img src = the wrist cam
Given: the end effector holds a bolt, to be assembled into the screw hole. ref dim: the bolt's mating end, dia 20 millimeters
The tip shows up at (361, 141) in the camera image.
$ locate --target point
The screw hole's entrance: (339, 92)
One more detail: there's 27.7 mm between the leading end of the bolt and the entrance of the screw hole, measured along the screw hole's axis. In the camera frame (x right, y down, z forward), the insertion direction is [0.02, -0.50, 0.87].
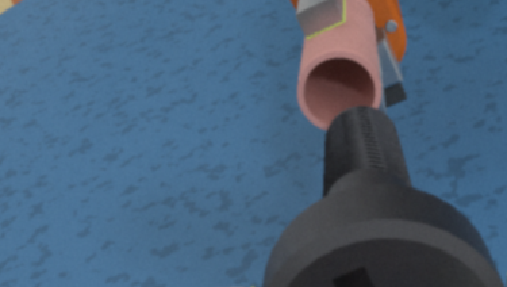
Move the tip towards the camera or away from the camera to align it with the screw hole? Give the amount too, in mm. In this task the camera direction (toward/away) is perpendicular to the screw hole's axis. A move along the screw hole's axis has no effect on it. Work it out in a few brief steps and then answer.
Tip at (361, 141), screw hole at (339, 92)
Gap along the axis ≈ 27.7 mm
Pushed straight in, it lands at (359, 104)
Its miss has a component of 12.5 px away from the camera
Scale that way ≈ 3.29 px/mm
Offset = 12.5 / 3.29 = 3.8 mm
Answer: Towards, 3.8 mm
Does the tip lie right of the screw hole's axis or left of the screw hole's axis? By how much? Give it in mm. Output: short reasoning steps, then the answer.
Tip at (361, 141), screw hole at (339, 92)
Gap along the axis ≈ 27.7 mm
Pushed straight in, it lands at (359, 104)
Its miss has a component of 20.5 px right
Scale that way ≈ 3.43 px/mm
Offset = 20.5 / 3.43 = 6.0 mm
Answer: Right, 6.0 mm
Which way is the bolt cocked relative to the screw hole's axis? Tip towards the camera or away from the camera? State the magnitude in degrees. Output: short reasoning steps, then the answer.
If it were straight, the bolt would be seen about 22° from end-on
It's seen about 15° from end-on
Its tail end leans 22 - 15 = 7° towards the camera, so its tip points away from the camera
Answer: Away, 7°
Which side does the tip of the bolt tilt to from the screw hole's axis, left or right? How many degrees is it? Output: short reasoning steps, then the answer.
Tip at (361, 141)
50 mm back along its center line: (368, 204)
If it were straight, that would be at (365, 230)
The difference has a component of 3.5 px right
At about 4.73 px/mm, that's 3.5 / 4.73 = 0.7 mm
Its tail end leans asin(0.7 / 50) = 1° that way, so its tip points left
Answer: Left, 1°
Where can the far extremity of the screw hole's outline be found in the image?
(339, 126)
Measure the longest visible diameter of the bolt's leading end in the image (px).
69 px
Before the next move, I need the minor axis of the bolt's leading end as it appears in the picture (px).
66 px
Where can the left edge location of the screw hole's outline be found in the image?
(303, 93)
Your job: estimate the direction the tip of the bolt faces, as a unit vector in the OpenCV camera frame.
[0.01, -0.39, 0.92]
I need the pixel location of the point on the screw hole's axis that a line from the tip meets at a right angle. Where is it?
(338, 127)
